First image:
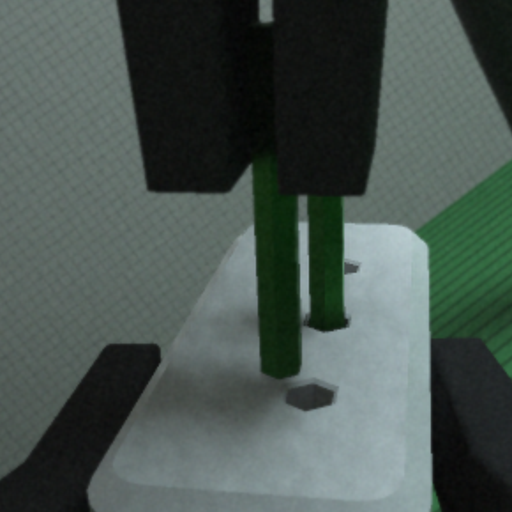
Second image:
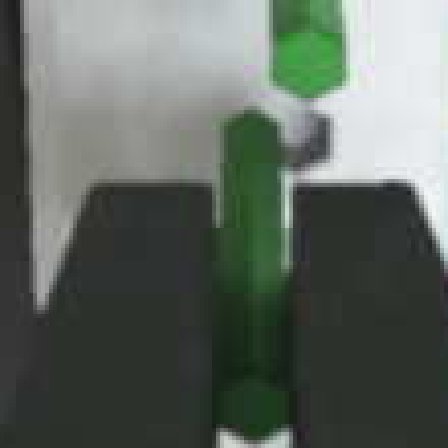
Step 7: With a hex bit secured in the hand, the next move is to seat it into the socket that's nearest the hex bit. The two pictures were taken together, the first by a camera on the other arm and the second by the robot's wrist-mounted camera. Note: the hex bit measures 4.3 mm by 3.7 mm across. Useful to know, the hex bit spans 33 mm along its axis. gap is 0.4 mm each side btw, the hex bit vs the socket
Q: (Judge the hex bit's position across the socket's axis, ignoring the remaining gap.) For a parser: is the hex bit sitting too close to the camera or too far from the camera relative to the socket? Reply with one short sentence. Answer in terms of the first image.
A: It is too far from the camera.
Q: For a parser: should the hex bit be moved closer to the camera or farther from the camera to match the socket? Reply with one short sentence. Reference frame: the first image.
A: It should be moved closer to the camera.
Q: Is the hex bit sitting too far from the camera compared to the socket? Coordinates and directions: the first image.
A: Yes
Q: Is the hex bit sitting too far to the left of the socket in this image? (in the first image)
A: Yes
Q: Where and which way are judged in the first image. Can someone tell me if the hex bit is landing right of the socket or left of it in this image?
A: It's landing left of it.
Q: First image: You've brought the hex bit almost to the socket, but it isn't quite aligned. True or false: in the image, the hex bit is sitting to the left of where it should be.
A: True
